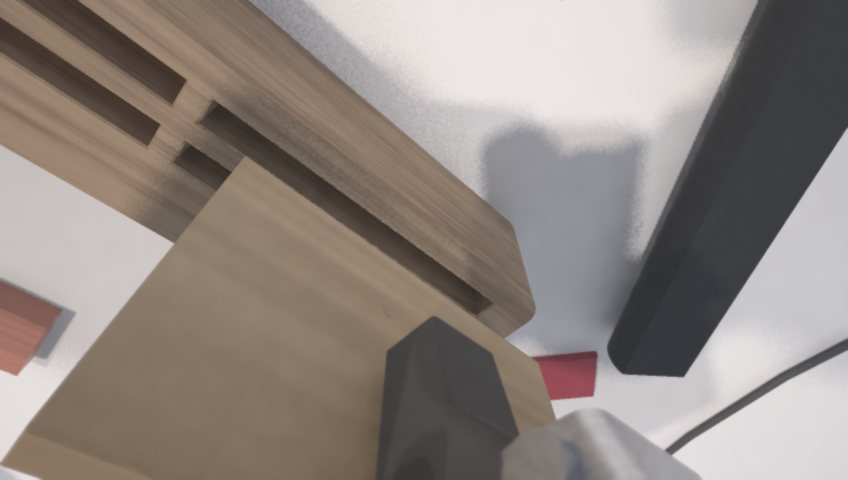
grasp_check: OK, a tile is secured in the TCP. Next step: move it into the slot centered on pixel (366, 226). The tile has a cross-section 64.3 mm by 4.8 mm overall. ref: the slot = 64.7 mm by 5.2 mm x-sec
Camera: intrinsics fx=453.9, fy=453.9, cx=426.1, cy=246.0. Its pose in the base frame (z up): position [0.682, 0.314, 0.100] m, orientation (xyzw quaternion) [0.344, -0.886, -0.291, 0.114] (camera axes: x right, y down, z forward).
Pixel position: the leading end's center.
(405, 283)
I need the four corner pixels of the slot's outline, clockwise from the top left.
(212, 100), (493, 303), (476, 316), (197, 123)
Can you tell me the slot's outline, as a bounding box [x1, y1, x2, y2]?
[197, 100, 493, 316]
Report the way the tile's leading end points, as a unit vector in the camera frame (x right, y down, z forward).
[-0.04, -0.53, 0.84]
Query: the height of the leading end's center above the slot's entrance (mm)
12 mm
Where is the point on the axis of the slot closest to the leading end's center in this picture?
(358, 266)
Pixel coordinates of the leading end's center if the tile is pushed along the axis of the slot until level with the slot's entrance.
(408, 242)
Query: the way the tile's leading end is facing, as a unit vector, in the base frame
[-0.02, 0.08, -1.00]
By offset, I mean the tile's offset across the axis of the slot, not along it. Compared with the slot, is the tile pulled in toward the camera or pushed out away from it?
Pushed out
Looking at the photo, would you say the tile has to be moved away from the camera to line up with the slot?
No
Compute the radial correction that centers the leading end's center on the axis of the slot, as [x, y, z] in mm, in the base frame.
[8.3, 2.4, 0.0]
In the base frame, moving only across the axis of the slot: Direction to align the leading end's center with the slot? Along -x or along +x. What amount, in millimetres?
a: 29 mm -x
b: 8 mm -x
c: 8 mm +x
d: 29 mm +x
c
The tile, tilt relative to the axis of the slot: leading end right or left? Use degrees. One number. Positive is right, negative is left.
-2
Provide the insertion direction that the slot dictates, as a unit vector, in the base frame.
[0.00, 0.00, -1.00]
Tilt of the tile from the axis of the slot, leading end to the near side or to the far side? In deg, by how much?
Far side, 4 degrees
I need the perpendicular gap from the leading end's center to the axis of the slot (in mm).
9 mm
